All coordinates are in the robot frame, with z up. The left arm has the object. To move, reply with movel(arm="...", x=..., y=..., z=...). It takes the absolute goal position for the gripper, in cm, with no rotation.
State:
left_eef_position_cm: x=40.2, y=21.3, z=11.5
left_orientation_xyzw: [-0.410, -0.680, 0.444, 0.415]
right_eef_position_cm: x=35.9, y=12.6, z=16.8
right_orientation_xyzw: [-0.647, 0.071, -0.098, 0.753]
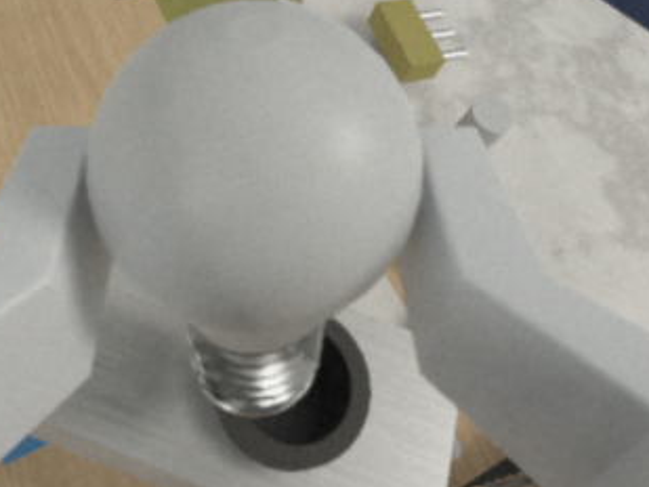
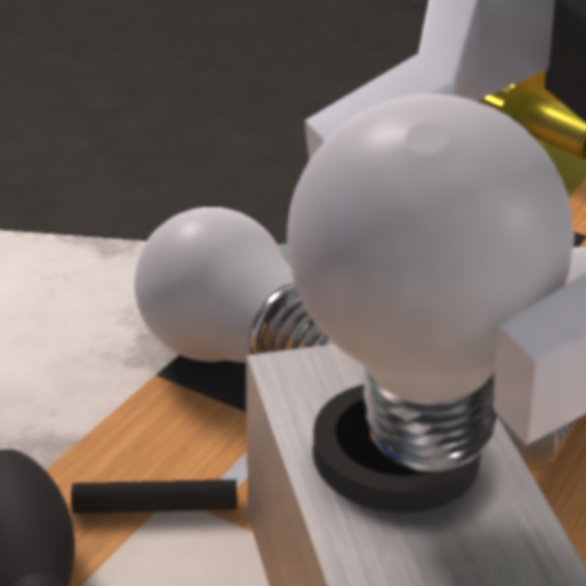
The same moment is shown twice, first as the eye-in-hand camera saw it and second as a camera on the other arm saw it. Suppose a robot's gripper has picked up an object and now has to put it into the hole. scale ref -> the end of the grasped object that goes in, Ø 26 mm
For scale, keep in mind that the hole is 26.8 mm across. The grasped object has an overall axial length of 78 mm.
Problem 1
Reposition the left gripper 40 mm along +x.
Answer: movel(arm="left", x=44.2, y=21.3, z=11.5)
